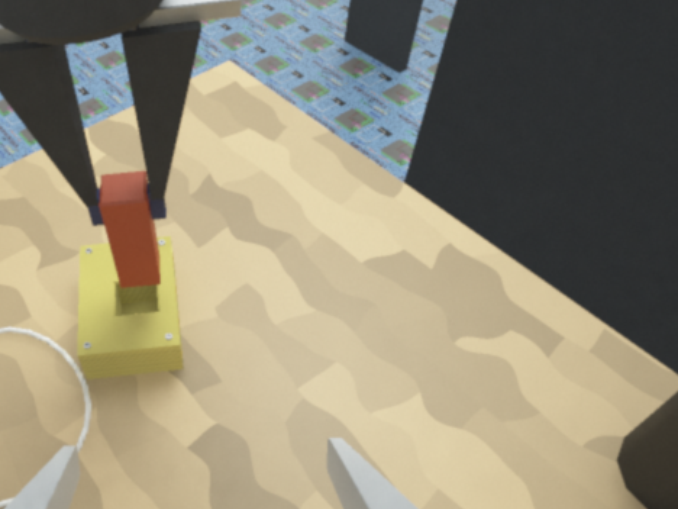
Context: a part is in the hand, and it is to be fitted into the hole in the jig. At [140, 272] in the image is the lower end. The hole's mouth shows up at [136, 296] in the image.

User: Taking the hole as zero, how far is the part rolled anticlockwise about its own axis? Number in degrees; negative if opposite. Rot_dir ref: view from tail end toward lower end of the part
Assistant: -1

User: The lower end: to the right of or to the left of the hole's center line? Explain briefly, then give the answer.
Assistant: Lower end at [140, 272], hole at [136, 296]
Gap along the axis ≈ 18.6 mm
Pushed straight in, it lands at [145, 295]
Its miss has a component of 9.3 px to the right
Scale that way ≈ 1.79 px/mm
Offset = 9.3 / 1.79 = 5.2 mm
Answer: Right

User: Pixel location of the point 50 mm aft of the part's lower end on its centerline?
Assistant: [125, 199]

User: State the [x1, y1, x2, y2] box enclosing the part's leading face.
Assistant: [123, 257, 158, 287]

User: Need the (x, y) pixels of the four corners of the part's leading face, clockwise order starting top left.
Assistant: [123, 261], [157, 257], [158, 284], [123, 287]

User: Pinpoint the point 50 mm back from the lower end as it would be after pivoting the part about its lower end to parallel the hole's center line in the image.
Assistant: [125, 199]

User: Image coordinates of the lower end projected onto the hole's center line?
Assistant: [131, 273]
